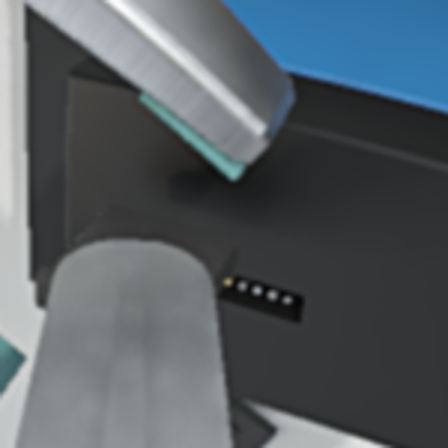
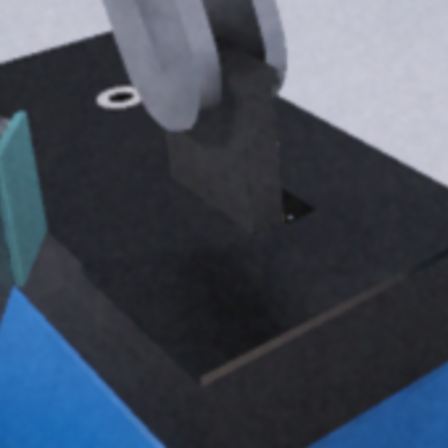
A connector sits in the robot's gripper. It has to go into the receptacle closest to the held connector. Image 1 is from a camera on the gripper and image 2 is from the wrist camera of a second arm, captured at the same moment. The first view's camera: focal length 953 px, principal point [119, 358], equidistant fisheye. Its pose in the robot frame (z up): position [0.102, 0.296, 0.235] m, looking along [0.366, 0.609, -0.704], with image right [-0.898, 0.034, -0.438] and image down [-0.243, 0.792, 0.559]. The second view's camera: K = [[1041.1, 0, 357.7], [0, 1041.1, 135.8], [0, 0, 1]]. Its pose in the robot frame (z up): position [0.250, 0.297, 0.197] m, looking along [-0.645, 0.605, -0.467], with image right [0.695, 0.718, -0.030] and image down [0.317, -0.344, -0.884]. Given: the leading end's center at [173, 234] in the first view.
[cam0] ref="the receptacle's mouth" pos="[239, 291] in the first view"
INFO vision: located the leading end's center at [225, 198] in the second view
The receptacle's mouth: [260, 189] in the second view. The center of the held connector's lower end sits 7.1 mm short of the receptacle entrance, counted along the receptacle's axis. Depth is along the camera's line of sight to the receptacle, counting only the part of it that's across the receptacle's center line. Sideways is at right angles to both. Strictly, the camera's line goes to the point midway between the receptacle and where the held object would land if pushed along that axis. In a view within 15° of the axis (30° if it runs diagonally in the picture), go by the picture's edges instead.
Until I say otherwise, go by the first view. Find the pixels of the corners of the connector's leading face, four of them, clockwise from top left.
[109, 202], [241, 238], [237, 267], [108, 231]
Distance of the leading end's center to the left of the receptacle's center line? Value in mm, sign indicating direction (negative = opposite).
13.1
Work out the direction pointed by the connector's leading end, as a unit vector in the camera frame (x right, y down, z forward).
[0.42, -0.57, 0.71]
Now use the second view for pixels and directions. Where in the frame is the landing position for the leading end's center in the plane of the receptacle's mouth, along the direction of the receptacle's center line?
[230, 242]
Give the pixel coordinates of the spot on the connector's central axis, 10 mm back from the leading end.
[218, 132]
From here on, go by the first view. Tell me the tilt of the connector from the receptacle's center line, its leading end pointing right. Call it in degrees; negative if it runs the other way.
-1
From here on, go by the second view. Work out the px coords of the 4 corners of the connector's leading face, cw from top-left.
[170, 178], [201, 166], [285, 221], [253, 235]
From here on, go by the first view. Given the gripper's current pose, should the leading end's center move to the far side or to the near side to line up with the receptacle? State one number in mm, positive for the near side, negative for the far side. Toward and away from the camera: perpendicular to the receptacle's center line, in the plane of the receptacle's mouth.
-6.3
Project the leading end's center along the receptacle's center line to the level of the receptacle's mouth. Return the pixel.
[191, 213]
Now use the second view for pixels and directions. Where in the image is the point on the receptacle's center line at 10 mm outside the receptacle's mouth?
[255, 130]
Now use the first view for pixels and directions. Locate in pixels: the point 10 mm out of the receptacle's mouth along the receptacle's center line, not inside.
[216, 325]
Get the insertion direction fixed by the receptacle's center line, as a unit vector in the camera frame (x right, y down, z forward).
[0.44, -0.56, 0.70]
